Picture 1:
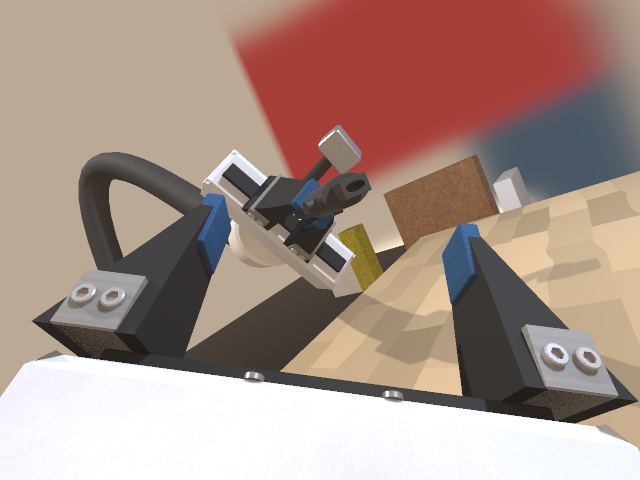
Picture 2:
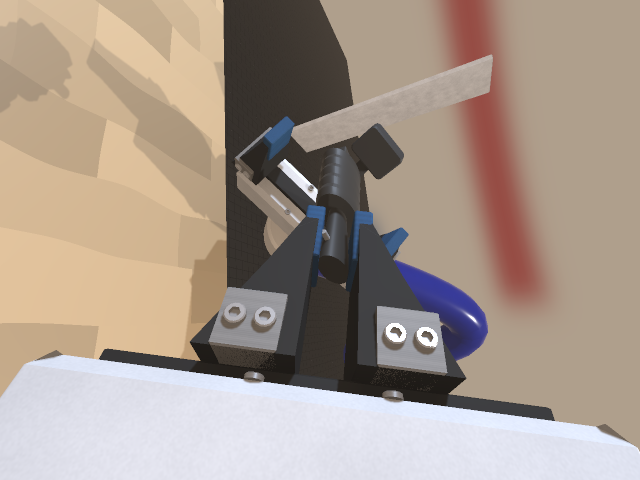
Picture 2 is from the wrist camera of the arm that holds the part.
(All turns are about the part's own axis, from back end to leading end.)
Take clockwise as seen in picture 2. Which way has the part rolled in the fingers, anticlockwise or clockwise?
Anticlockwise

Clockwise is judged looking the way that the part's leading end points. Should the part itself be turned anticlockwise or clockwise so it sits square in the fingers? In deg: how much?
27.0° clockwise
